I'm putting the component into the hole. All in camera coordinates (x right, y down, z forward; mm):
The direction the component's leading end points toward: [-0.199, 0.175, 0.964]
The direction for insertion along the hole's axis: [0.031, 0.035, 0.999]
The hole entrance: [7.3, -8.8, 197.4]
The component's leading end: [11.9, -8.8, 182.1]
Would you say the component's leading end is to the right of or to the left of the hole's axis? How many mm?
5.1 mm right
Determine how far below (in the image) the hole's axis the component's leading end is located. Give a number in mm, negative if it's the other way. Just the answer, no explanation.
0.6
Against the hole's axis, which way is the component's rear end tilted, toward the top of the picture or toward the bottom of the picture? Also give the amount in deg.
8° up
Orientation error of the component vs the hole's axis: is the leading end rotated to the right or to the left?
left
